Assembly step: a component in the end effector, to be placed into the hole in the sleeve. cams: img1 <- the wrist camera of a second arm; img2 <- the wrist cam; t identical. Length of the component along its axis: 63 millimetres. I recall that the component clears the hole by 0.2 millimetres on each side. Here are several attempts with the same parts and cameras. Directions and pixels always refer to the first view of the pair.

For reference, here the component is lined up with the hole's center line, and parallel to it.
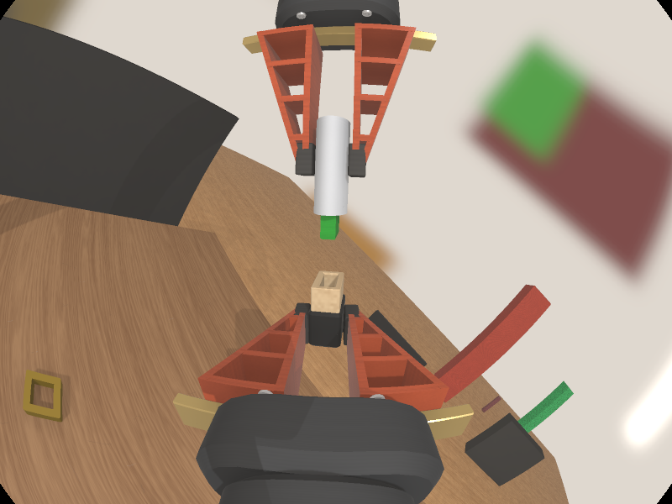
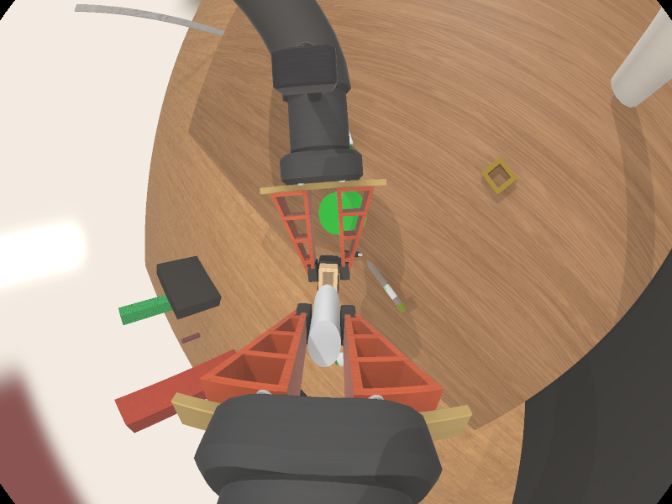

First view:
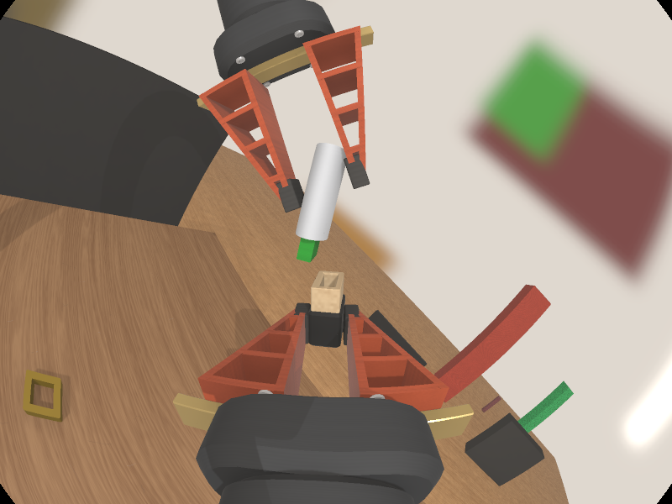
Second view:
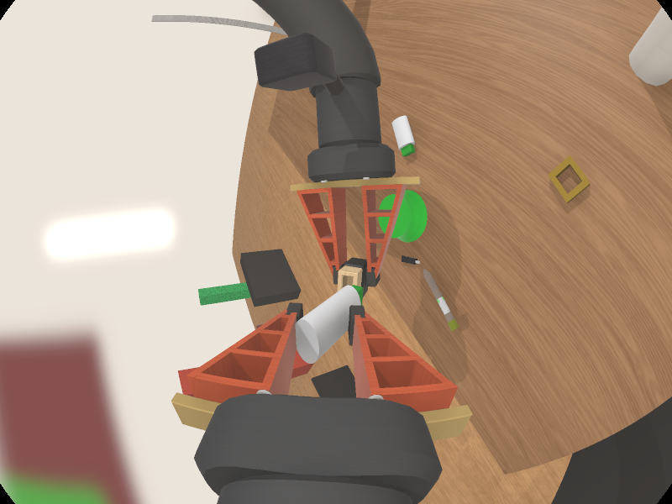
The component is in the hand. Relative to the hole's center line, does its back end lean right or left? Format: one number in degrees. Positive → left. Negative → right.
-12

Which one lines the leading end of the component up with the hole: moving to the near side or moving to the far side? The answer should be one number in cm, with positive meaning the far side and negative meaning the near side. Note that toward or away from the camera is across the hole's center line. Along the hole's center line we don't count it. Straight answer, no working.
-0.20

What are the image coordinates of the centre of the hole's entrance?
[328, 279]

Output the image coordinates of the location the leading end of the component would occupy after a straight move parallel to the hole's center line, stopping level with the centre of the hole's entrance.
[307, 277]

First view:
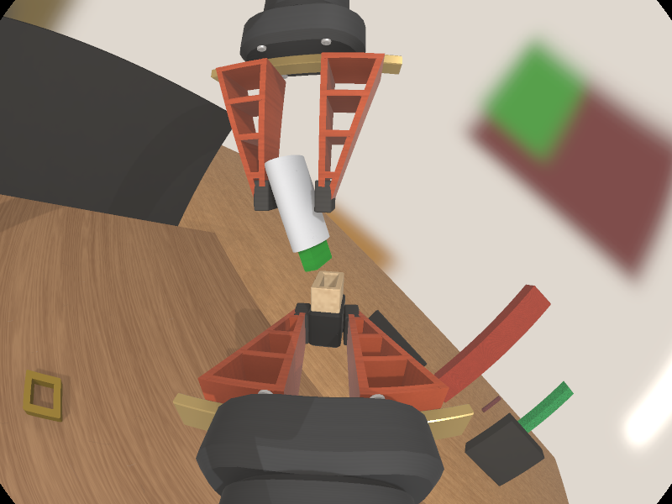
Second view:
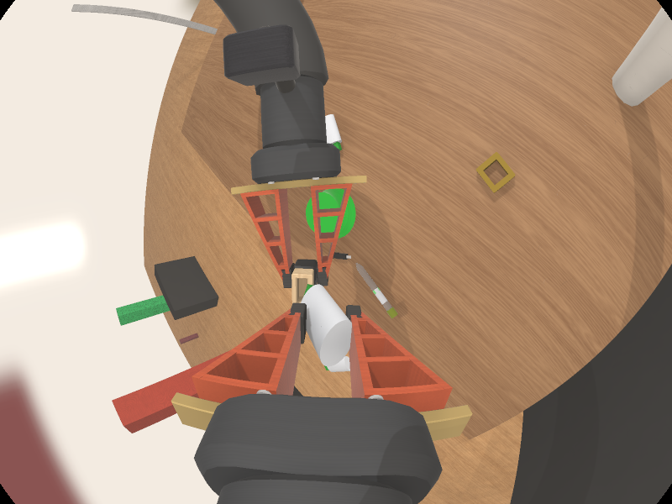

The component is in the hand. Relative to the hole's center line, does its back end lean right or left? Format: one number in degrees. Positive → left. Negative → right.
19

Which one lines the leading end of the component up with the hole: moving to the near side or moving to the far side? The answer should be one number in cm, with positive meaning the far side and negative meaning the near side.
-0.10

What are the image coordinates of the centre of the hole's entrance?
[328, 279]

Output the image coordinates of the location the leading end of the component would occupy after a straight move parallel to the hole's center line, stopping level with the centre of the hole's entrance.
[319, 278]

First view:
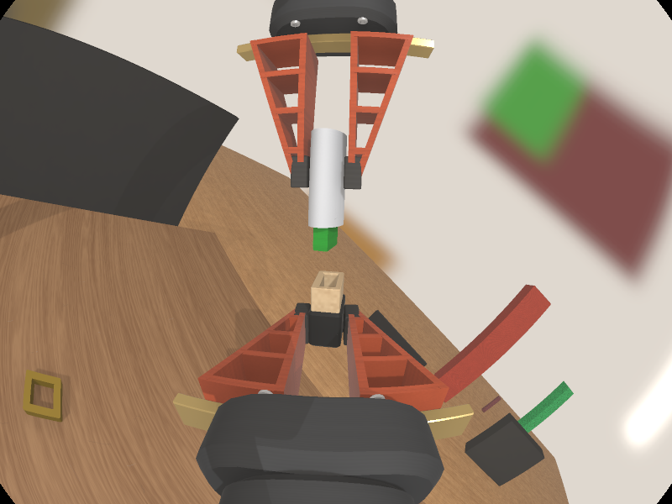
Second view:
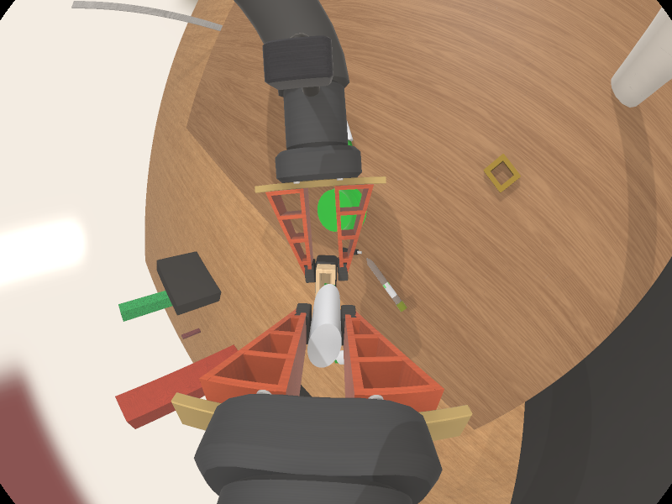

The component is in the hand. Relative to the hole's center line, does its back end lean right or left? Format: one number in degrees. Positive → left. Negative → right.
0

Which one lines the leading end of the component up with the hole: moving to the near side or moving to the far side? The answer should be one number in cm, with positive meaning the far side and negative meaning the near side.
0.05

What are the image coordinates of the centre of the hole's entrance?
[328, 279]

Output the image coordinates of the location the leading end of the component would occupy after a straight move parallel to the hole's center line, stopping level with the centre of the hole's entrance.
[325, 279]

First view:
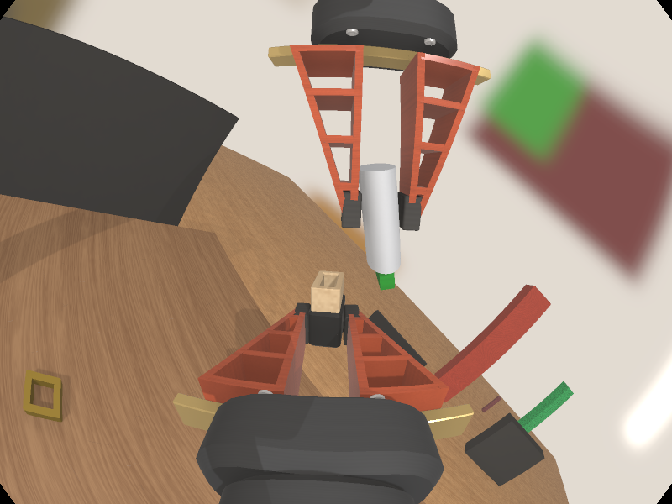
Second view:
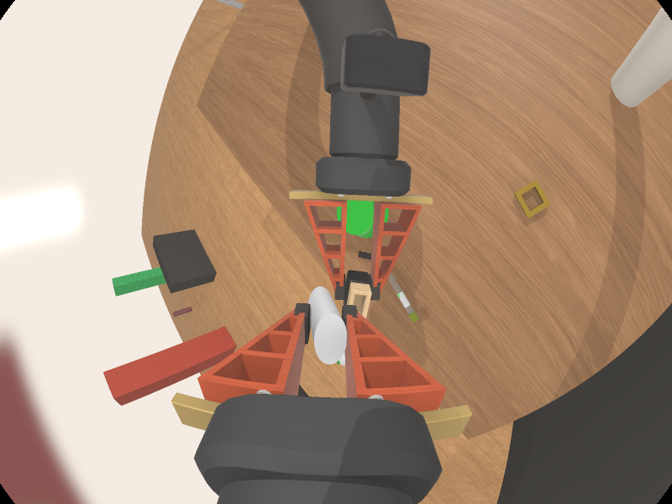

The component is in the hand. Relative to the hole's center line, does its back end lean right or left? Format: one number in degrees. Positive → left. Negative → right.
9

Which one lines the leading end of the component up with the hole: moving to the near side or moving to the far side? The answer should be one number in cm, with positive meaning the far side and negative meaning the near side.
0.31

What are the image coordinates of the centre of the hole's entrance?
[328, 279]

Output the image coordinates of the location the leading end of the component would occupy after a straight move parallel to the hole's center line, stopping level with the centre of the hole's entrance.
[383, 284]
